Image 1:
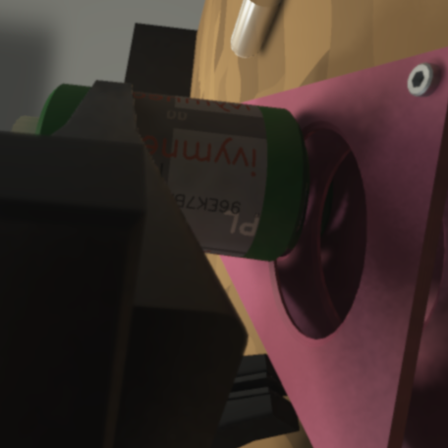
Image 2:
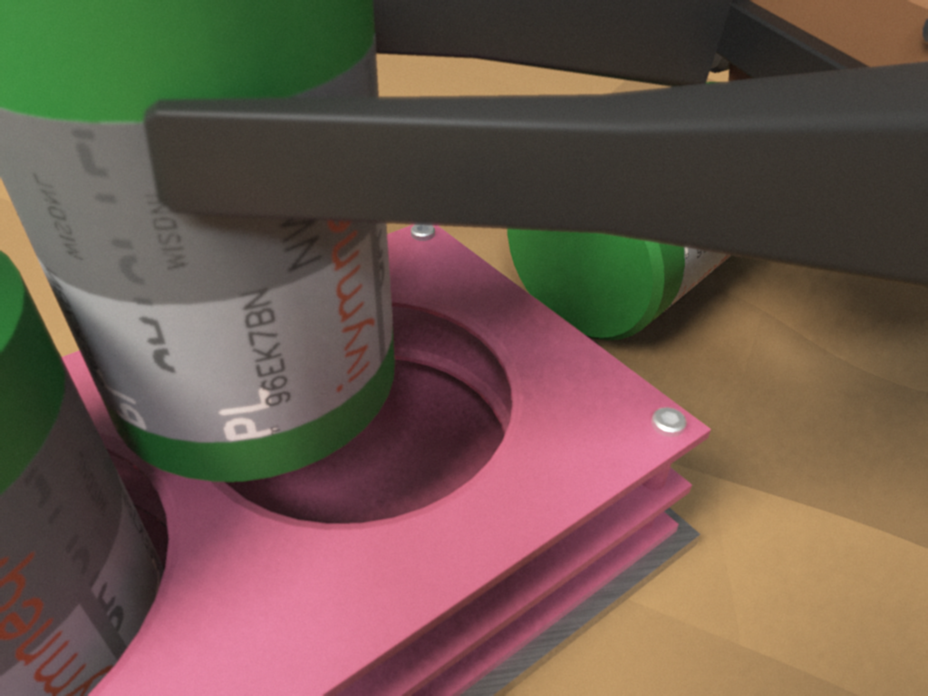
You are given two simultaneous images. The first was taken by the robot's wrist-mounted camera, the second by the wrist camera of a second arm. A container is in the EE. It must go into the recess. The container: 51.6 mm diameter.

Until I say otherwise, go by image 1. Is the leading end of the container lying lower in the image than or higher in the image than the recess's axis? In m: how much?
0.012 m higher
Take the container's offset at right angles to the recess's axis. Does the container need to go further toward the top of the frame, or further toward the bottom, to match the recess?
Further toward the bottom
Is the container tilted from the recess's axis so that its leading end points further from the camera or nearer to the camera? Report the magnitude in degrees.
0°
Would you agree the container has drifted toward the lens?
No
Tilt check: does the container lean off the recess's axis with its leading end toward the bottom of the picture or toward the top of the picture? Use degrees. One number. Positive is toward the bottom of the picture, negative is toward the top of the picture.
-1
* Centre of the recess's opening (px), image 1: [303, 226]
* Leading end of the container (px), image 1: [276, 183]
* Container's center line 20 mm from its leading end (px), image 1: [218, 176]
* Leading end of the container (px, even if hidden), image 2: [258, 378]
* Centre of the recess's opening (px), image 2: [358, 390]
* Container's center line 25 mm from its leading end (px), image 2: [232, 270]
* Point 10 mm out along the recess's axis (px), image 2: [353, 352]
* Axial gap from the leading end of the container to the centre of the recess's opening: 0.004 m
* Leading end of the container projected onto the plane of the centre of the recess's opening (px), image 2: [262, 395]
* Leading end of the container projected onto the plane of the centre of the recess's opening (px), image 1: [290, 185]
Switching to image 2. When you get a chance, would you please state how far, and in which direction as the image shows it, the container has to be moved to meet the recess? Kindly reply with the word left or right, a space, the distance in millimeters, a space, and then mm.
right 18 mm
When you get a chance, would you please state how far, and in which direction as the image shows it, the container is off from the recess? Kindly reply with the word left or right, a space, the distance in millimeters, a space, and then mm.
left 18 mm
